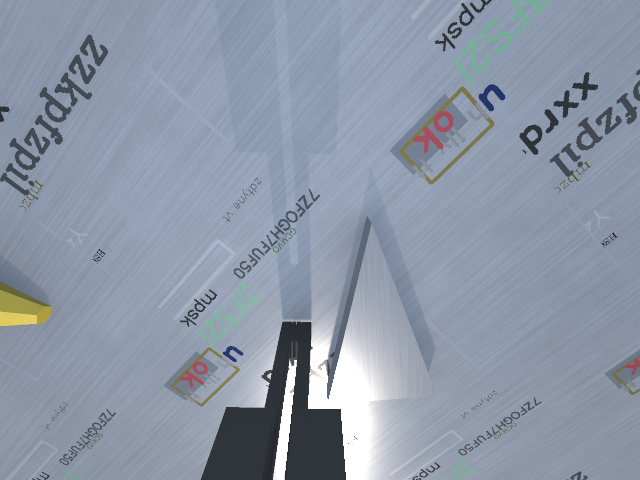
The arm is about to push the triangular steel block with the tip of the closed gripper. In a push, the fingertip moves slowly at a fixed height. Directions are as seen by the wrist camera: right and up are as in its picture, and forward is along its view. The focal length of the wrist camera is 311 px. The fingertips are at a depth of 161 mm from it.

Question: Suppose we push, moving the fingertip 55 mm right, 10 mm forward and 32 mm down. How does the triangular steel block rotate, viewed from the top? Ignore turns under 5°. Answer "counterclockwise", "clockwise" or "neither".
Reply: counterclockwise
